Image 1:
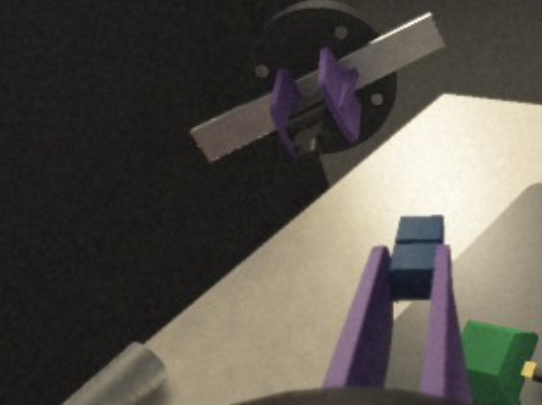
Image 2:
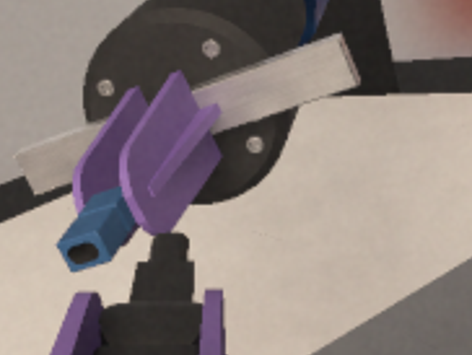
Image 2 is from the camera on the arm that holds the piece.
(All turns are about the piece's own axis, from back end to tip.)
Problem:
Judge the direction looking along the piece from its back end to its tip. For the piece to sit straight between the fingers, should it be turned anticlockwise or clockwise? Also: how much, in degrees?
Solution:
0 degrees
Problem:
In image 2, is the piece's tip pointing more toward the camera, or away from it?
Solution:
away
